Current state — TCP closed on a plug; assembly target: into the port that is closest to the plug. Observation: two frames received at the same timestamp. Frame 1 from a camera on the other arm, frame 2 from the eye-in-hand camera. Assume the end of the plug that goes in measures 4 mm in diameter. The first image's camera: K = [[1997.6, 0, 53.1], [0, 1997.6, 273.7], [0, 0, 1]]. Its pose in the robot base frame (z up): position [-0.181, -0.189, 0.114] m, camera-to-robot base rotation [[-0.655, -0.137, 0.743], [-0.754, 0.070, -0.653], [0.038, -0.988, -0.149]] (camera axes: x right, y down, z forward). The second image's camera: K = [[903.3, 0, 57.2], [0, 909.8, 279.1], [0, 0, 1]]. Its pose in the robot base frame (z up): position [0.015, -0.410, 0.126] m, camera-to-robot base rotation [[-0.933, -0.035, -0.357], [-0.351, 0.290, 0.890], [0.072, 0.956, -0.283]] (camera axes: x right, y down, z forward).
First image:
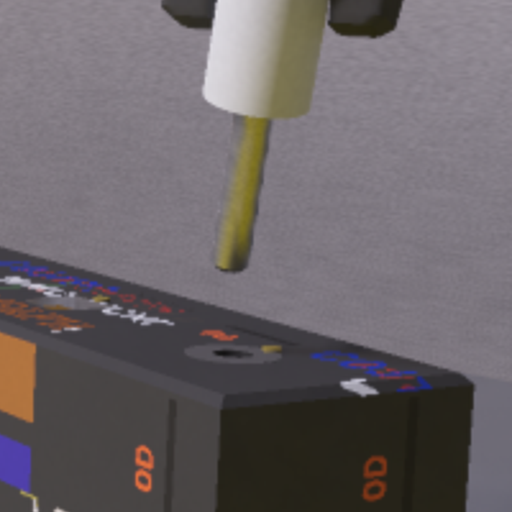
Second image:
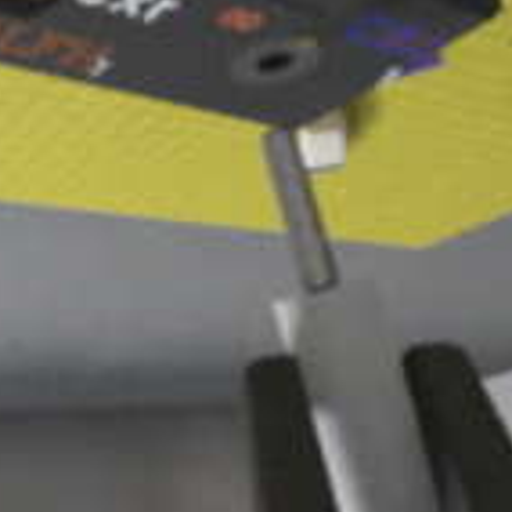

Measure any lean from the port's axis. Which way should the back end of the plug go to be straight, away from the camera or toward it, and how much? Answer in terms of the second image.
Toward the camera, 13 degrees.
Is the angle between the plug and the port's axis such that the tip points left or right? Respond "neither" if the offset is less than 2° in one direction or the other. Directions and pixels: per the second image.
Left
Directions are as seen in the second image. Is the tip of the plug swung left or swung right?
It's swung left.
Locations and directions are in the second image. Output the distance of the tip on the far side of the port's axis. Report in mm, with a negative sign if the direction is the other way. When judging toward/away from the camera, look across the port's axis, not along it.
-1.2
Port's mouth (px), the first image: (233, 354)
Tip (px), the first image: (228, 267)
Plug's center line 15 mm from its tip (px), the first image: (251, 129)
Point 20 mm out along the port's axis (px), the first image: (243, 158)
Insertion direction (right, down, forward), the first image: [-0.04, 0.99, 0.15]
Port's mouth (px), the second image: (274, 62)
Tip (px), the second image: (275, 130)
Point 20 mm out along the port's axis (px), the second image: (301, 230)
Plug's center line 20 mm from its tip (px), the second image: (328, 308)
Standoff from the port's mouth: 8.7 mm
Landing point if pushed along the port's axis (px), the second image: (264, 59)
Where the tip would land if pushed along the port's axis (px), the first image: (224, 351)
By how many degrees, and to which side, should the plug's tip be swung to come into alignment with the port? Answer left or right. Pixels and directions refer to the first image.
6 degrees, right
